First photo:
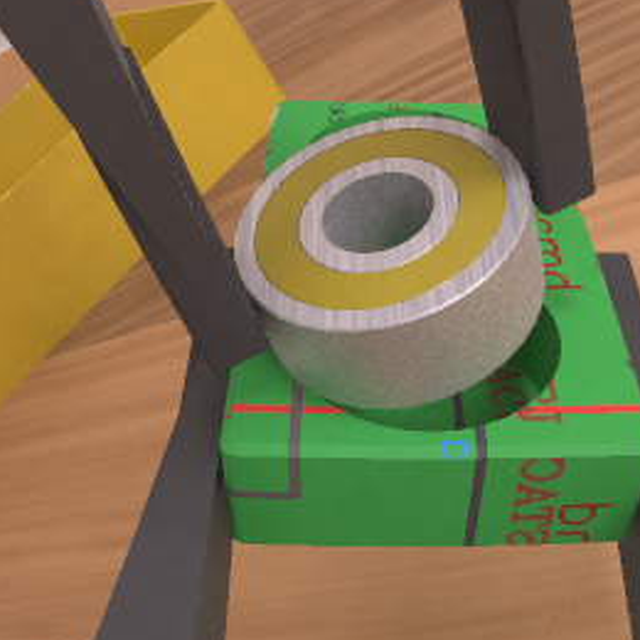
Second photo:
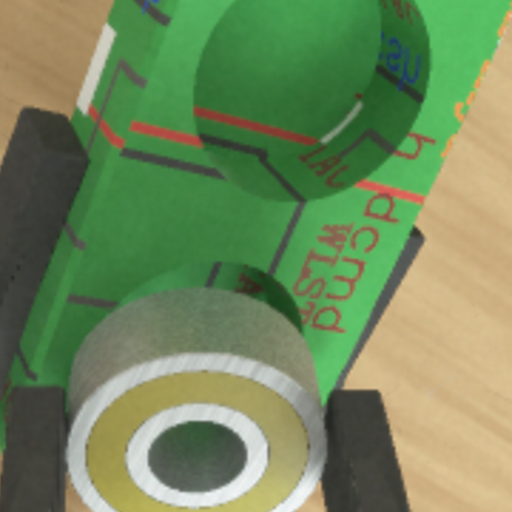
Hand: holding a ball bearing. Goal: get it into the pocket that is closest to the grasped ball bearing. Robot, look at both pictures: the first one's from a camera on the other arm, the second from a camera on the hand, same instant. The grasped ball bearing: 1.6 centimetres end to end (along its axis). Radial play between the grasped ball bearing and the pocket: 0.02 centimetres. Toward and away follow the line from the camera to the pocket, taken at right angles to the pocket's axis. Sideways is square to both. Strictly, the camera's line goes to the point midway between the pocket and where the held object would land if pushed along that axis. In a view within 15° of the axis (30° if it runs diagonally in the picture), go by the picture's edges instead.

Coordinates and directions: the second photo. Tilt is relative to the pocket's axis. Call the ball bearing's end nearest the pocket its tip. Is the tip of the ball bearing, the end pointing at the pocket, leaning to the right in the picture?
Yes

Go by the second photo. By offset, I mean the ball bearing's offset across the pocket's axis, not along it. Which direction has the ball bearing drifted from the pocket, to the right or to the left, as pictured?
It has drifted to the left.

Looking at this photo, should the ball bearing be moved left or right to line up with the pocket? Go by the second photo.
It should be moved right.

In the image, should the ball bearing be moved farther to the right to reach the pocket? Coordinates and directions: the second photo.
Yes

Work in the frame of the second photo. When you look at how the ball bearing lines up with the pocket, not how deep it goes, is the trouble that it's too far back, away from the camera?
No

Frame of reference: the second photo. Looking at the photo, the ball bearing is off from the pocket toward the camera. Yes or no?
Yes
